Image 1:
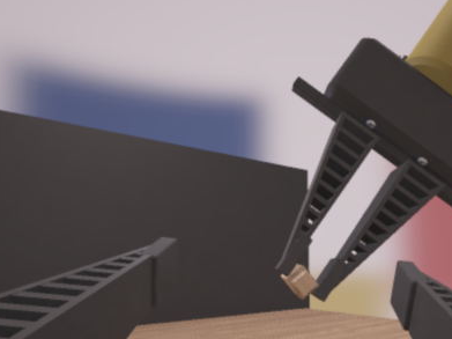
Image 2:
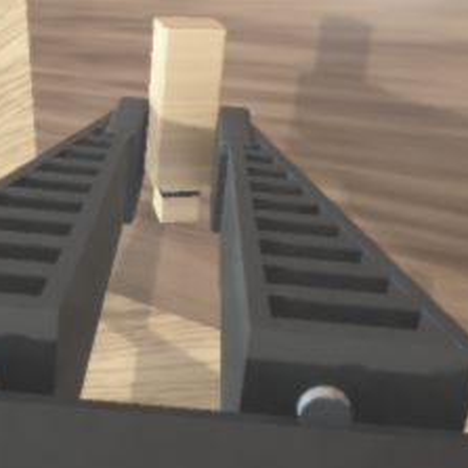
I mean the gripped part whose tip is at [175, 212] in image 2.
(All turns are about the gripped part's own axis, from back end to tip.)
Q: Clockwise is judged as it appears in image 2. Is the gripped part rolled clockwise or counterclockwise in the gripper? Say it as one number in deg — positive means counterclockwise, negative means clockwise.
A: +15.5
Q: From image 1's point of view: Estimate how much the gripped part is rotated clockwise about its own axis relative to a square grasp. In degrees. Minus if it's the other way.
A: +15.5
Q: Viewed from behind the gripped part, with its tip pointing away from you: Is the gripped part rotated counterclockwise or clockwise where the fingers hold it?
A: Counterclockwise
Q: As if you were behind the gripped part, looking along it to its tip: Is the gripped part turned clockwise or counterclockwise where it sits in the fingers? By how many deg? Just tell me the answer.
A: Counterclockwise, 15.5 deg
